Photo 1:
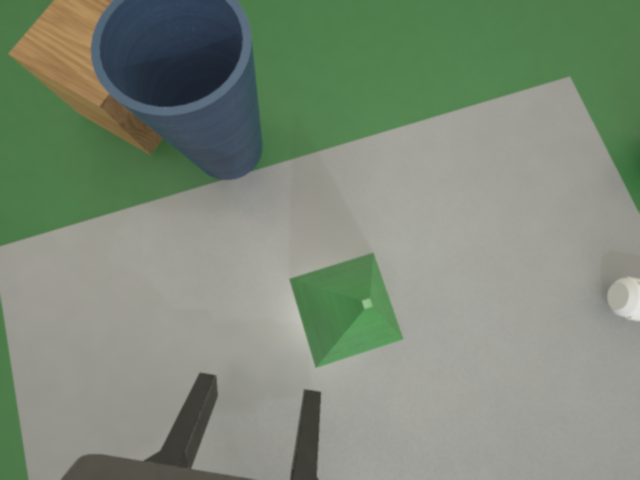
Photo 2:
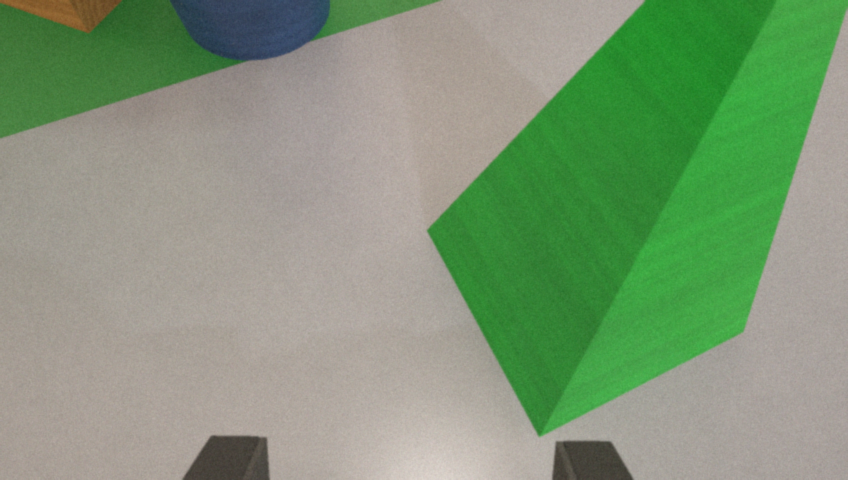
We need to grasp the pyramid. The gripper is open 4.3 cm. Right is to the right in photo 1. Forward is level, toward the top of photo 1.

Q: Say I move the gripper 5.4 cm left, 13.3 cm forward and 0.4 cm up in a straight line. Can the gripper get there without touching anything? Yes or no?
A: No
